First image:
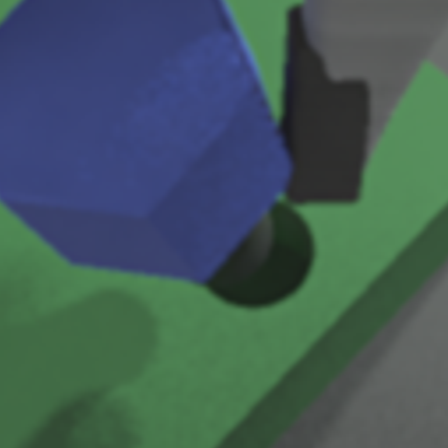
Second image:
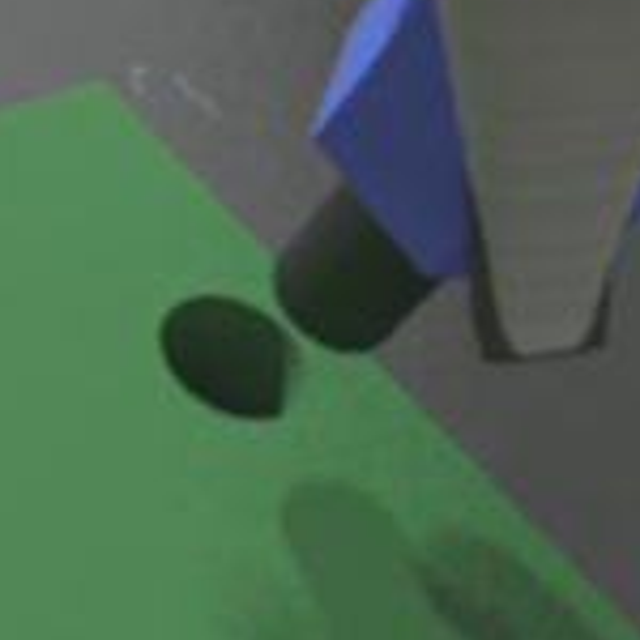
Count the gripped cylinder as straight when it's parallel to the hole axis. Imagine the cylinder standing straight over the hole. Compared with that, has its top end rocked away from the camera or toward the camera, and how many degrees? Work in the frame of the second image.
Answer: Toward the camera, 8 degrees.

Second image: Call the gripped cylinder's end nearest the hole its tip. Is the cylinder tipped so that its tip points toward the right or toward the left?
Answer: Its tip points toward the left.

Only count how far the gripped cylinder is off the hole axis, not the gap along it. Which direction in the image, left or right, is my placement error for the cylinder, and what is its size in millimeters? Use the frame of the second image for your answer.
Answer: Right, 4.1 mm

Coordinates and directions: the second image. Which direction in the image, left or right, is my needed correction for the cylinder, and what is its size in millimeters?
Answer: Left, 4.1 mm

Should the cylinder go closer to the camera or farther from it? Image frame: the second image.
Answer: Farther
